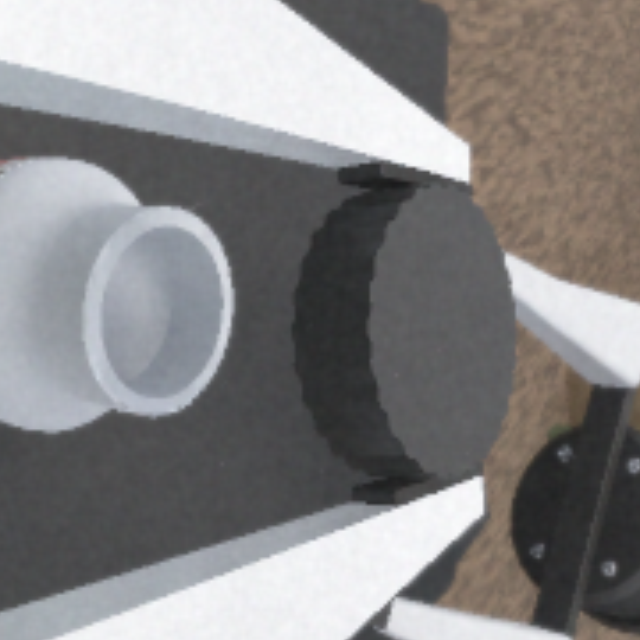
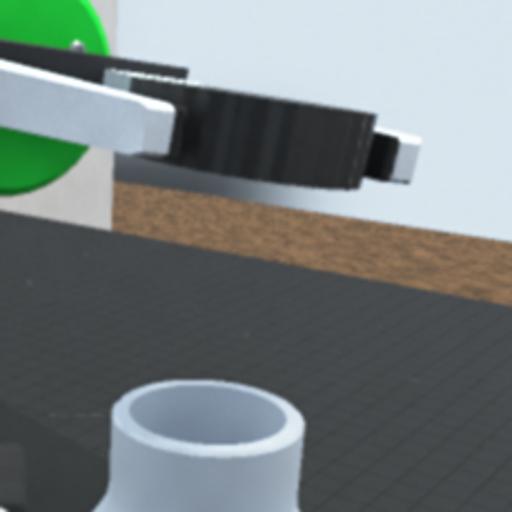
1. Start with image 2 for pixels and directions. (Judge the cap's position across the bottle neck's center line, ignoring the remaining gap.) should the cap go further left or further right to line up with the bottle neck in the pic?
further left
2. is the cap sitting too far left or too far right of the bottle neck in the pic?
too far right
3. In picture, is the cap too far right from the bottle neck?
Yes
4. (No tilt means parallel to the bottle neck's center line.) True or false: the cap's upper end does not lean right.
false
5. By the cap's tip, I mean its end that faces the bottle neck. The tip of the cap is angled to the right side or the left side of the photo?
It is angled to the left side.
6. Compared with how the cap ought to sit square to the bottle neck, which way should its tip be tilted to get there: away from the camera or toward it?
Away from the camera
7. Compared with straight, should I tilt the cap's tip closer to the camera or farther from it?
Farther from the camera.
